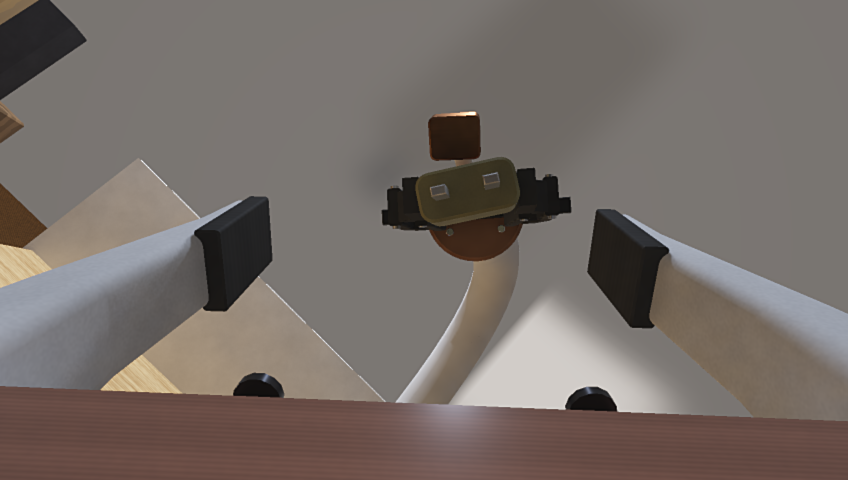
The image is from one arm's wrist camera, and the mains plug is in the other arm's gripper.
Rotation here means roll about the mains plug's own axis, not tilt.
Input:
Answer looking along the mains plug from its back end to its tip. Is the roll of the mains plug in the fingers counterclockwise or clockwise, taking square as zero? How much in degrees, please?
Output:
clockwise, 8°

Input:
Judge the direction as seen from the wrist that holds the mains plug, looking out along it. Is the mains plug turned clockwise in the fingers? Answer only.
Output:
yes

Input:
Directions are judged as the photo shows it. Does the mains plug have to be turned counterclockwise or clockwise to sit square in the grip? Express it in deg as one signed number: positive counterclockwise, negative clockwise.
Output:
-8

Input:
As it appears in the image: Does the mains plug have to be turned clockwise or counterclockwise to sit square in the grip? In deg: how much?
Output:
clockwise, 8°
